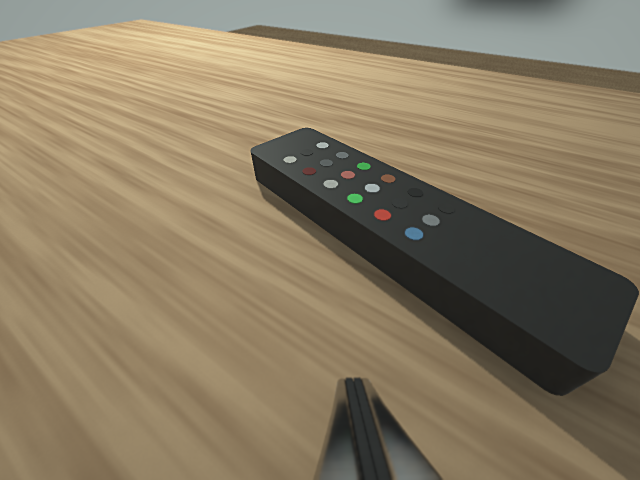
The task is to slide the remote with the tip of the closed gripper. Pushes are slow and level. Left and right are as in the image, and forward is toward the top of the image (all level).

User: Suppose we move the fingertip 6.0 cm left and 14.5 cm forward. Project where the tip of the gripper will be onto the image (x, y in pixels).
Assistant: (243, 151)

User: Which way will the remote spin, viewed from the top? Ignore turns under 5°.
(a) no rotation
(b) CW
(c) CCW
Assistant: a
